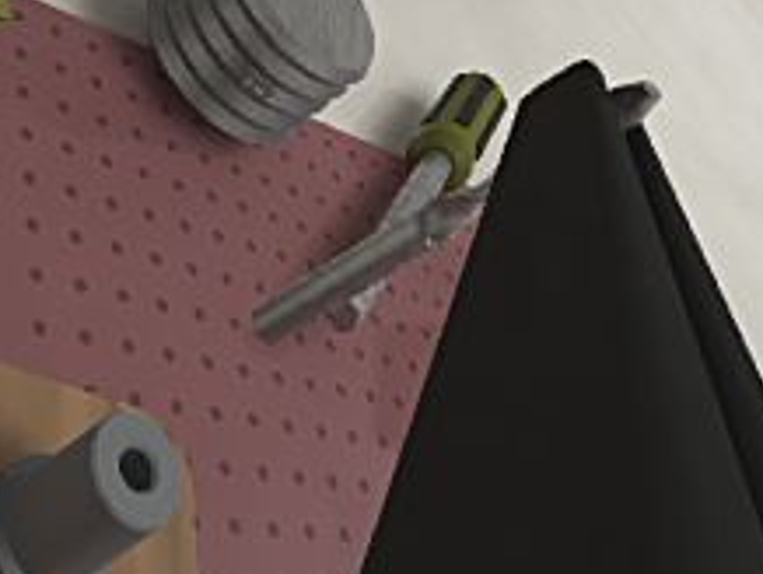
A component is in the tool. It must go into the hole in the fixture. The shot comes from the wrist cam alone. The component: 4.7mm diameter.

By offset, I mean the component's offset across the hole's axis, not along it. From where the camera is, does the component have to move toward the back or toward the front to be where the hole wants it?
front

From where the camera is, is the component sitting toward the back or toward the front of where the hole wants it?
back

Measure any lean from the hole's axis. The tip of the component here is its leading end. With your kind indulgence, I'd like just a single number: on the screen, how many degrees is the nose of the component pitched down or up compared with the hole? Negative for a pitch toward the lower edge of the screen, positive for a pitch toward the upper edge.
+4°

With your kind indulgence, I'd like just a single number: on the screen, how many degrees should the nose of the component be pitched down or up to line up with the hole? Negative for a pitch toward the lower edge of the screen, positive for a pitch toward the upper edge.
-4°

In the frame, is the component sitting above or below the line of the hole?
Above

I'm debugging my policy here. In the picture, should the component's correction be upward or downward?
Downward
